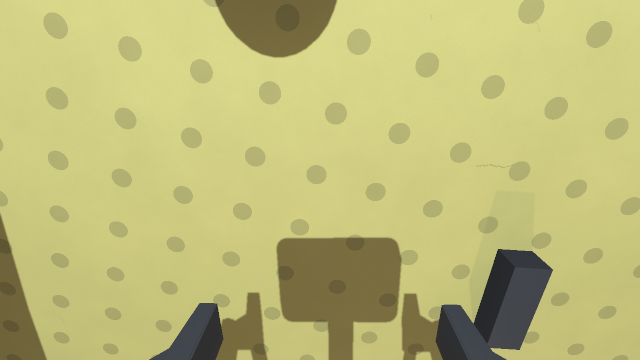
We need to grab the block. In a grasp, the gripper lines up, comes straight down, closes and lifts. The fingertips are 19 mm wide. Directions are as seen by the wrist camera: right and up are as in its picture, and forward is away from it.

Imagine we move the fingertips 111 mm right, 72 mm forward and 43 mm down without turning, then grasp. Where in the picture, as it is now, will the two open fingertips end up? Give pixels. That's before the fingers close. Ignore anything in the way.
[428, 334] and [565, 336]

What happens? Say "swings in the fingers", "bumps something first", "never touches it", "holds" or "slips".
holds
